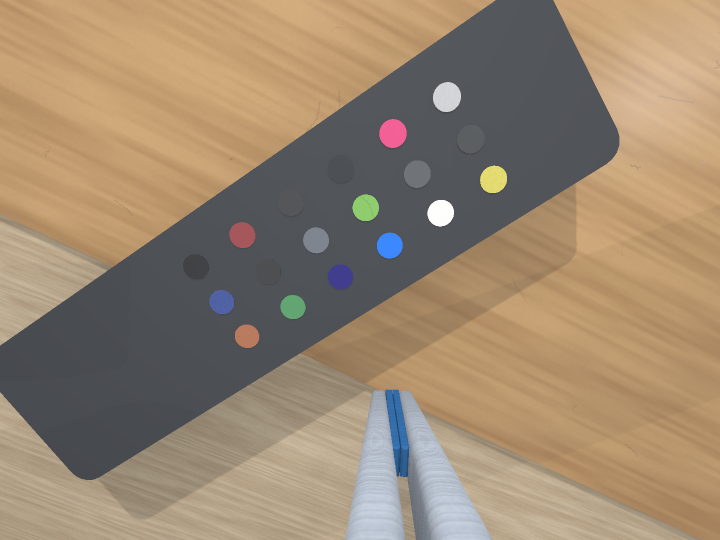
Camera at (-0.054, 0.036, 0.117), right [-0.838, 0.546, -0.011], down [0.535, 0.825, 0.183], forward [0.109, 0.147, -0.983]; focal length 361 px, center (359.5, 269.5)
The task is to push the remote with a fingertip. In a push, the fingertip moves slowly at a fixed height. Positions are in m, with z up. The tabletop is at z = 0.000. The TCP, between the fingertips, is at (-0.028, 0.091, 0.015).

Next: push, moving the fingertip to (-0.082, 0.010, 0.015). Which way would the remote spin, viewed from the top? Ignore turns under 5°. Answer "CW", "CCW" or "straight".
CCW
